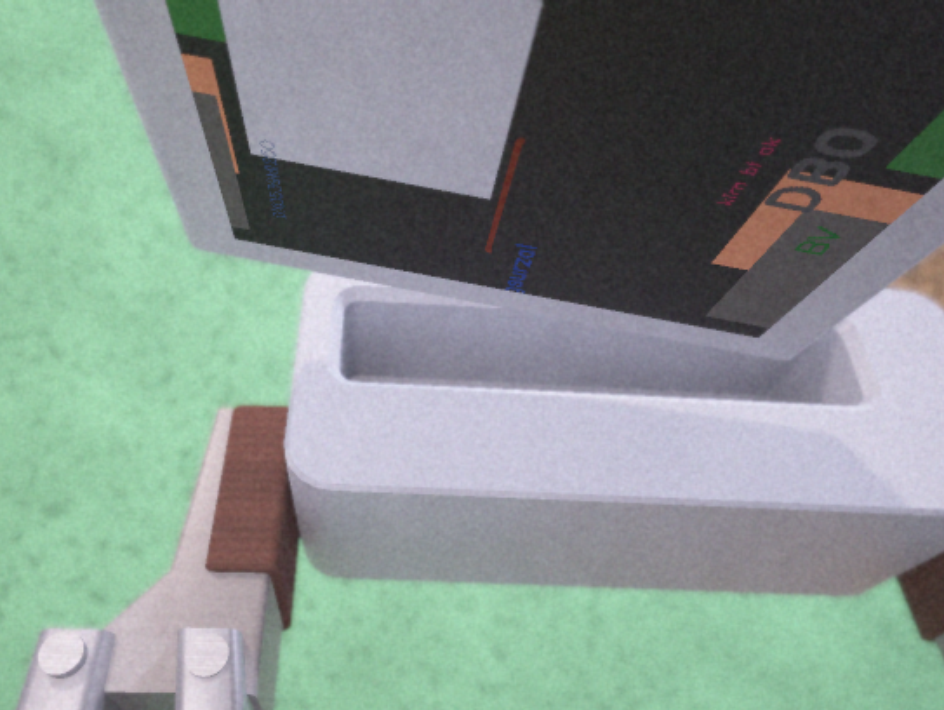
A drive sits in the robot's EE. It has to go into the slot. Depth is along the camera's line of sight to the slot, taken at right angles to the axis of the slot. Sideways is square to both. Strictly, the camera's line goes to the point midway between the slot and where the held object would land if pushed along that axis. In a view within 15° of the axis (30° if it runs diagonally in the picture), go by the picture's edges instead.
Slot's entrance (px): [604, 345]
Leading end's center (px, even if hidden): [497, 262]
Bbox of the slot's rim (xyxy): [337, 292, 874, 401]
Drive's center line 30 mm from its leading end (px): [563, 55]
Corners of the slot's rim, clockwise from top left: [344, 292], [844, 320], [874, 401], [337, 374]
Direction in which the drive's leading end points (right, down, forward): [-0.07, 0.35, 0.93]
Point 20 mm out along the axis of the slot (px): [655, 237]
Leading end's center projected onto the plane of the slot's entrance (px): [479, 337]
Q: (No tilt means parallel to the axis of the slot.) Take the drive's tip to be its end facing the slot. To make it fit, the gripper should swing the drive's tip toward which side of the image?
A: Right
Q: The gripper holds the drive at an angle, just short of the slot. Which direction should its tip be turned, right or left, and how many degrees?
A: Right, 4 degrees
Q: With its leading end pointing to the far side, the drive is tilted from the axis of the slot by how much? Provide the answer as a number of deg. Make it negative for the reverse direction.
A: +10
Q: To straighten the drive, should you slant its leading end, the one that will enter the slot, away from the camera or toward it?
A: toward
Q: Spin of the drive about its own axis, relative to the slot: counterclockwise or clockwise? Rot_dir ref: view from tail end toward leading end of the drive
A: Clockwise
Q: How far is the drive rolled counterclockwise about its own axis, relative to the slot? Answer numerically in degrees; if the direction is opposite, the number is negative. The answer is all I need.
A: -8
